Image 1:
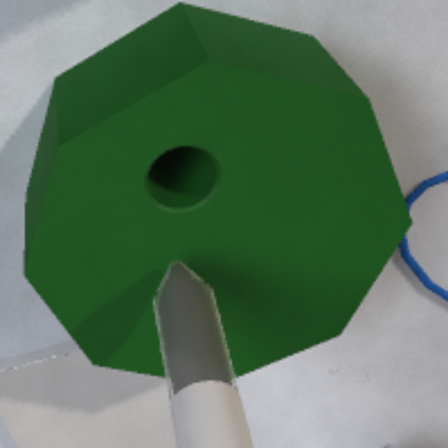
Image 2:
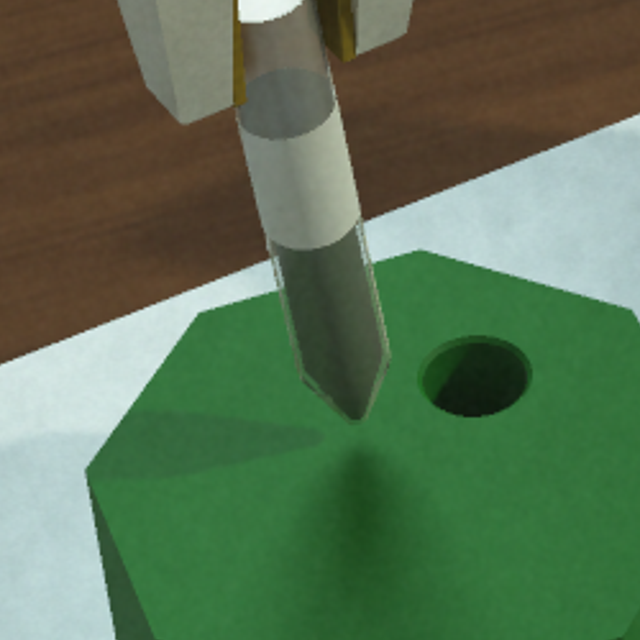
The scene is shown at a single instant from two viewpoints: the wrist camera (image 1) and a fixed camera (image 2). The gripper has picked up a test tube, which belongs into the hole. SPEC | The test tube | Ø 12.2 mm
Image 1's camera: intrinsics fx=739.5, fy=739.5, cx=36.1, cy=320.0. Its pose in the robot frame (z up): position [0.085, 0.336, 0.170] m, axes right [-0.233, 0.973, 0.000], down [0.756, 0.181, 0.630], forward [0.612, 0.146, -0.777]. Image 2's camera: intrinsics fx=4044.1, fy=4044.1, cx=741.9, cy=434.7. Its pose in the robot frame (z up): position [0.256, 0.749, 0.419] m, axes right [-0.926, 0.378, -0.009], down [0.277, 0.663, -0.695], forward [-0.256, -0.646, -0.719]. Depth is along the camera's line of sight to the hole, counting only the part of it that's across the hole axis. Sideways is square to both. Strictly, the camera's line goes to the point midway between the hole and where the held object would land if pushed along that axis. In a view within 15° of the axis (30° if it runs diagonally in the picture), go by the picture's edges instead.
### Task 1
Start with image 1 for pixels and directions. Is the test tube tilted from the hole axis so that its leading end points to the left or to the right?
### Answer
right
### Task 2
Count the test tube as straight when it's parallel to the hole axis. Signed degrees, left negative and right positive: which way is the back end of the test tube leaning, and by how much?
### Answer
-2°
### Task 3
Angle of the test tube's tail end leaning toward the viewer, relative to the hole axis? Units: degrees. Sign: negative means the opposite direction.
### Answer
-5
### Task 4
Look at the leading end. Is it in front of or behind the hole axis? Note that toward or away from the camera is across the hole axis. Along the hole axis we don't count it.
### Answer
behind
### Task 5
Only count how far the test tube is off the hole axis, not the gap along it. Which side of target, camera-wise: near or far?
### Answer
Far.
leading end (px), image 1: [176, 265]
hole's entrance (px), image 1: [182, 180]
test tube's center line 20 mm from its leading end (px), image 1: [190, 331]
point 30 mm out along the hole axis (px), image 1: [209, 264]
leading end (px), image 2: [356, 416]
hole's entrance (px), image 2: [474, 375]
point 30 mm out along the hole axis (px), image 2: [461, 210]
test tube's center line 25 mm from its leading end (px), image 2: [326, 286]
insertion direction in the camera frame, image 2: [0.01, 0.69, 0.72]
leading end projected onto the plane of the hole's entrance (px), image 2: [358, 436]
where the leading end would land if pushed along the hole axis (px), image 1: [173, 256]
